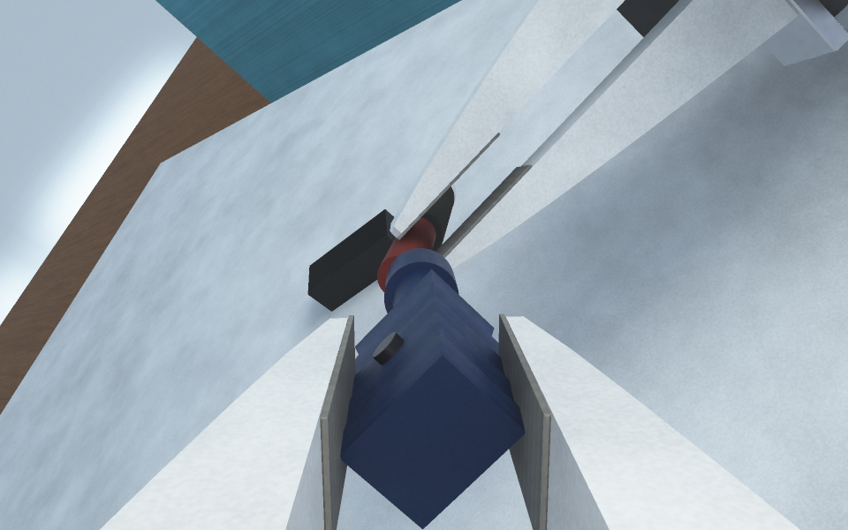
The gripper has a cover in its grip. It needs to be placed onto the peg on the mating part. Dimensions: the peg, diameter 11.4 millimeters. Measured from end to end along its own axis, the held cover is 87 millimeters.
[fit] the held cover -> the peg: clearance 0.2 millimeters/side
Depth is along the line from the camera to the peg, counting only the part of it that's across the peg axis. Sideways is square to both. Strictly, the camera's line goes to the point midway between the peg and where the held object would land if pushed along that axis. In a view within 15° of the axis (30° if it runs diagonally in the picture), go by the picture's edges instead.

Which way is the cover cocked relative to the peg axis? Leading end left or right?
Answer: Left
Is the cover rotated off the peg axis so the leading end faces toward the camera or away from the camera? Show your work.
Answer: If it were straight, the cover would be seen about 19° from end-on
It's seen about 14° from end-on
Its rear end leans 19 - 14 = 5° toward the camera, so its leading end points away from the camera
Answer: Away
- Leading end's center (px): [420, 281]
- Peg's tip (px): [399, 277]
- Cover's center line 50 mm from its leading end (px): [425, 348]
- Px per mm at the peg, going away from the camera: 3.8
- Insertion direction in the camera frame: [0.10, -0.28, 0.95]
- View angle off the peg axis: 19°
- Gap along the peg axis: 1.3 mm
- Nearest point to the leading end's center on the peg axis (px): [398, 279]
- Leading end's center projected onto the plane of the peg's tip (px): [420, 280]
